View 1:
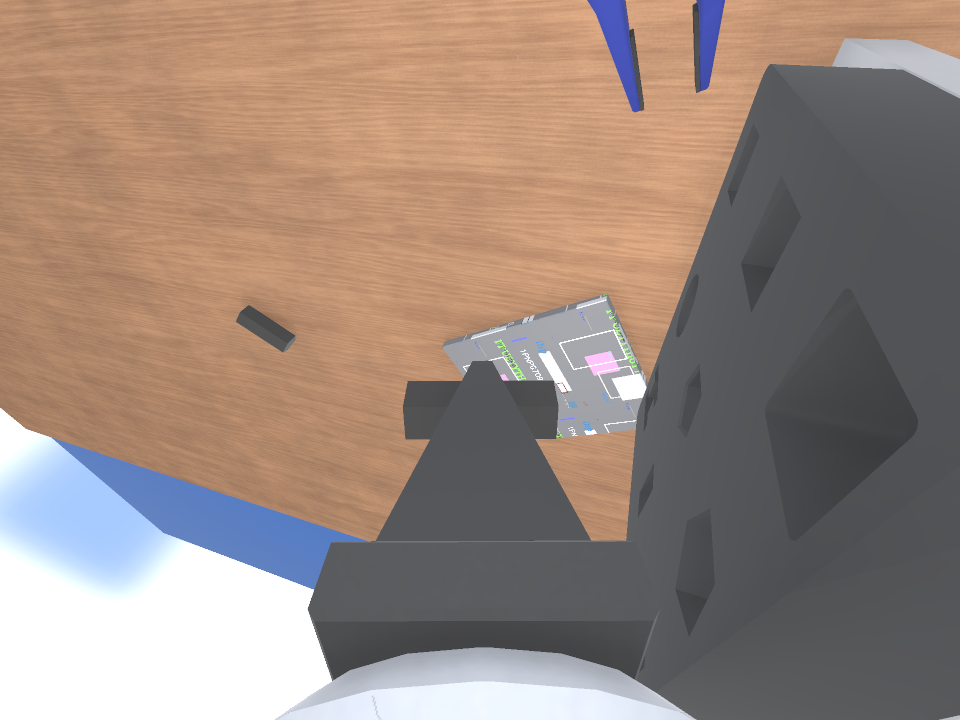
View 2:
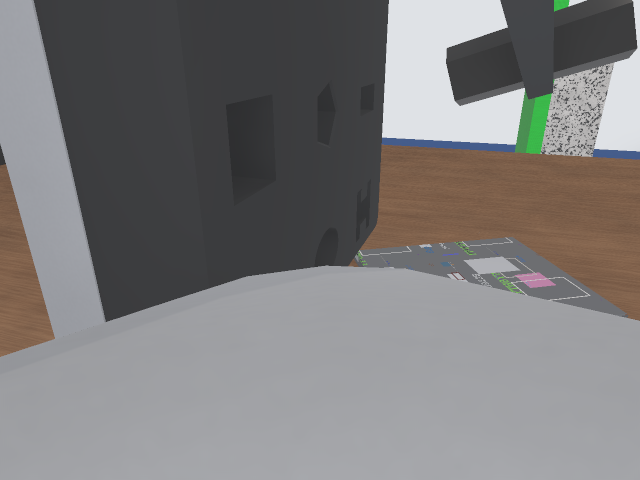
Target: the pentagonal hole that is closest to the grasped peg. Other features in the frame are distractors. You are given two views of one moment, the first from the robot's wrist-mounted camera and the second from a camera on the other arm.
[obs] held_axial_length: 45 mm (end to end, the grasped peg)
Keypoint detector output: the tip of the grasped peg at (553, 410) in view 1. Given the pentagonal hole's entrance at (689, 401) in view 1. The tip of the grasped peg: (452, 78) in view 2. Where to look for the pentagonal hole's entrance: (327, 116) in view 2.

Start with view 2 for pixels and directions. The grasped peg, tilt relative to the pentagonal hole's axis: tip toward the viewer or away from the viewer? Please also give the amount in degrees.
Away, 2°
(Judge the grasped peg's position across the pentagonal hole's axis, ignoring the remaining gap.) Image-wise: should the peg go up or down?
Down
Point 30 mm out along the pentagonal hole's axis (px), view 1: (587, 379)
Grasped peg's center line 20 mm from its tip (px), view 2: (524, 56)
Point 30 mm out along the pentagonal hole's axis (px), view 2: (419, 121)
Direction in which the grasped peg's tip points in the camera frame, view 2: [-0.89, 0.16, 0.43]
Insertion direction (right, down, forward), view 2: [-0.94, -0.13, 0.32]
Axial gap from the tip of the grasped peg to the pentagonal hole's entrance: 38 mm
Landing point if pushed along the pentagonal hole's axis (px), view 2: (332, 76)
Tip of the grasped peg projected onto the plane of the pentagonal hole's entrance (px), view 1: (685, 442)
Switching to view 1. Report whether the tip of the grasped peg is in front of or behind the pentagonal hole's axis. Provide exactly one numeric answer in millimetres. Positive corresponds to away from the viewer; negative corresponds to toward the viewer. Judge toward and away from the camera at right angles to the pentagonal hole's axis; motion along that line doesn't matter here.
-5
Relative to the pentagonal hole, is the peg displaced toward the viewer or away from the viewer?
Toward the viewer
